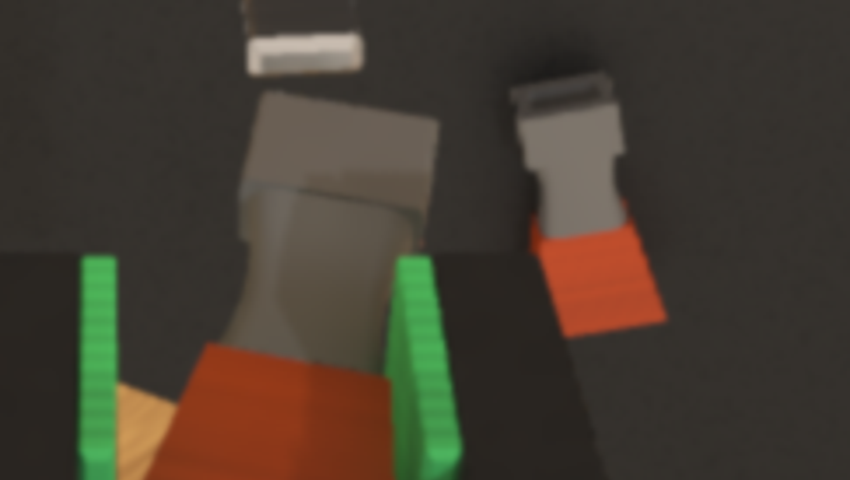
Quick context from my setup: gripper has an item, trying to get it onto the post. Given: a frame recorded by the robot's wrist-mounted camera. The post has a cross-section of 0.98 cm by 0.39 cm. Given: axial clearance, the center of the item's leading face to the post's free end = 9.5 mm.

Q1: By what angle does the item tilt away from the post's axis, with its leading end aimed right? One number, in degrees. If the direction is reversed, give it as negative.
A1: 15
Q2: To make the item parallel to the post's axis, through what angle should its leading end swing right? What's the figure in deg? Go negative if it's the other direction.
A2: -15
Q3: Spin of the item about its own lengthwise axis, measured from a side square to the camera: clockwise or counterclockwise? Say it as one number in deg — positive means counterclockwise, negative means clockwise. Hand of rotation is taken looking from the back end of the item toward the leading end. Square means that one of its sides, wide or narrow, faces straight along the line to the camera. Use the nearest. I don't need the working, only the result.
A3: 4
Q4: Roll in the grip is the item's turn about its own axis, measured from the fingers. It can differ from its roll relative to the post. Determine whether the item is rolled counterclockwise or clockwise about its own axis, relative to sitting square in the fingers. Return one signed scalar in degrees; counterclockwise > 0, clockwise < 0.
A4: 2
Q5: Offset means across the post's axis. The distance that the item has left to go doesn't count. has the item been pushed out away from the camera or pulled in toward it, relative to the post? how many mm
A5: pushed out away from the camera, 1.0 mm
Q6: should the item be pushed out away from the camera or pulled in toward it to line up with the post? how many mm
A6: pulled in toward the camera, 1.0 mm
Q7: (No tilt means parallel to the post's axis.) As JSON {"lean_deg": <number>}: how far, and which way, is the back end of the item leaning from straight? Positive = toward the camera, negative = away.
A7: {"lean_deg": -14}
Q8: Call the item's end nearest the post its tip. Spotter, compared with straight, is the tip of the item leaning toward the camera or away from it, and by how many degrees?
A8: Toward the camera, 14°
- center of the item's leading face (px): (347, 134)
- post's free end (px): (305, 61)
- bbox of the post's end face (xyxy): [258, 49, 352, 73]
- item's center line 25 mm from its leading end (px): (294, 400)
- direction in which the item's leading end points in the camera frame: [0.23, -0.70, 0.68]
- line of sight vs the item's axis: 53 degrees
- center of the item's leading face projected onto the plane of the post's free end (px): (338, 67)
